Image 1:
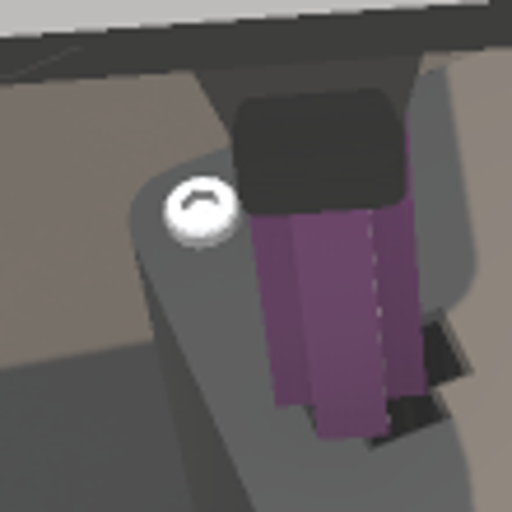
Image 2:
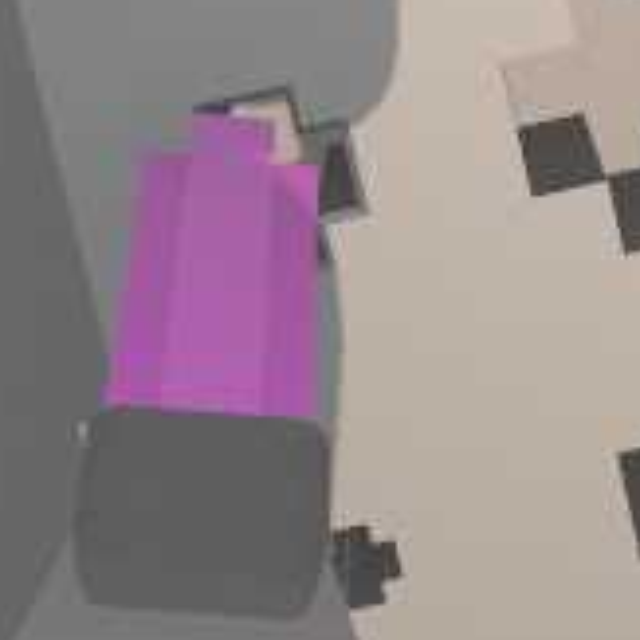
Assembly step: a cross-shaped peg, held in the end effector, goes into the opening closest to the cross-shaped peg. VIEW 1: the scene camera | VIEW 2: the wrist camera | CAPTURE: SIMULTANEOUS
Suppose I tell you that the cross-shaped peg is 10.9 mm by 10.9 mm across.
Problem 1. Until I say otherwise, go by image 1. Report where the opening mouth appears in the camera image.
(380, 370)
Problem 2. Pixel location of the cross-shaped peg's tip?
(349, 368)
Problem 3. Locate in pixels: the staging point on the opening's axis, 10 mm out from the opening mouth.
(366, 291)
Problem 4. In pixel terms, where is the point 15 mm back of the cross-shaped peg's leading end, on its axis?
(340, 283)
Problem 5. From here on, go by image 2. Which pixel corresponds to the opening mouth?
(264, 187)
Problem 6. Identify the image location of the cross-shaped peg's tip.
(228, 196)
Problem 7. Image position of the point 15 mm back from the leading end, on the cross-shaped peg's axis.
(219, 296)
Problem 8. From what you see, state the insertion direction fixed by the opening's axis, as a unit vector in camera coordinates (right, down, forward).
[0.00, -0.17, 0.99]
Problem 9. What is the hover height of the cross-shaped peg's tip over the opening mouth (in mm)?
1
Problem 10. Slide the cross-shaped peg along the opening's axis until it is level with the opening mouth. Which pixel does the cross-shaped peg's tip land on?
(229, 191)
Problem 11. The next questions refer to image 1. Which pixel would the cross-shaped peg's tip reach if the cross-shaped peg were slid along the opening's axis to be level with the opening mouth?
(351, 379)
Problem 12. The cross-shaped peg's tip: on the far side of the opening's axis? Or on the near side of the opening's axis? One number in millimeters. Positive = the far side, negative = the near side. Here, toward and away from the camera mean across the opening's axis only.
0
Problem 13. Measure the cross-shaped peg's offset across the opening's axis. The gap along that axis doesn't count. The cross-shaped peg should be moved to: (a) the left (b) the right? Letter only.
b
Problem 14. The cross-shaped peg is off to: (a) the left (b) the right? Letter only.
a
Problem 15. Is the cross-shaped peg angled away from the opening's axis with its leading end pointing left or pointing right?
left
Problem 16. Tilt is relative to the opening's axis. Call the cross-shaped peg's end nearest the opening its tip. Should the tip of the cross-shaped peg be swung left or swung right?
It should be swung right.
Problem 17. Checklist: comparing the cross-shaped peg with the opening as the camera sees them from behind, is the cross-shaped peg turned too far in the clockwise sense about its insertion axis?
Yes
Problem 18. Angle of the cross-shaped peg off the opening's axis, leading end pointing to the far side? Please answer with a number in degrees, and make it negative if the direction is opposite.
12
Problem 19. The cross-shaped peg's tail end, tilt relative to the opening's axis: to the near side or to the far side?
near side
